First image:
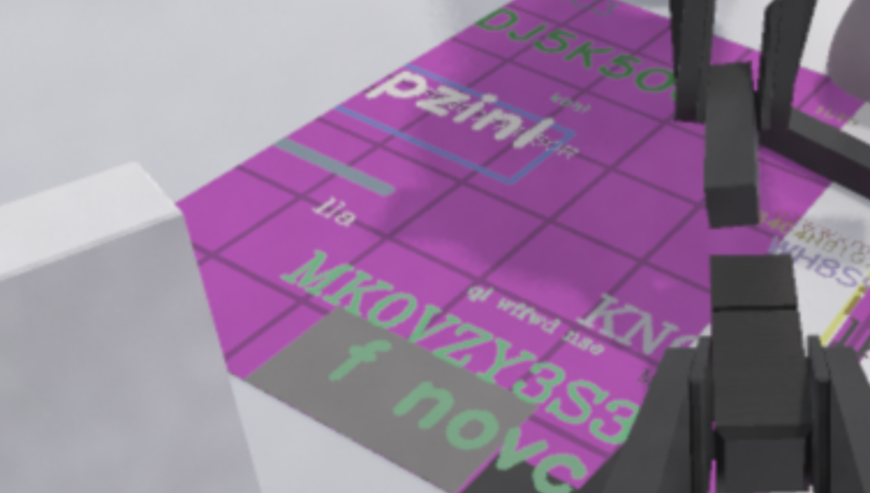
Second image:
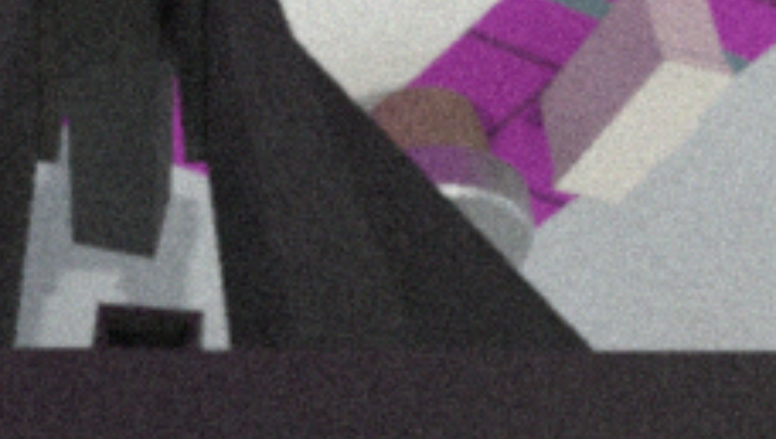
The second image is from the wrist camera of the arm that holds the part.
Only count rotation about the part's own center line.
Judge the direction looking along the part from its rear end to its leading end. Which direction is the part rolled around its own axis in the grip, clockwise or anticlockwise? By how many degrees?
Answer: Clockwise, 13°
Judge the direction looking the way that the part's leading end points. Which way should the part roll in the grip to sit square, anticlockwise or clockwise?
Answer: Anticlockwise
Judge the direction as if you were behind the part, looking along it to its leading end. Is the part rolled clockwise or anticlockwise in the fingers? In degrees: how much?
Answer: Clockwise, 13°
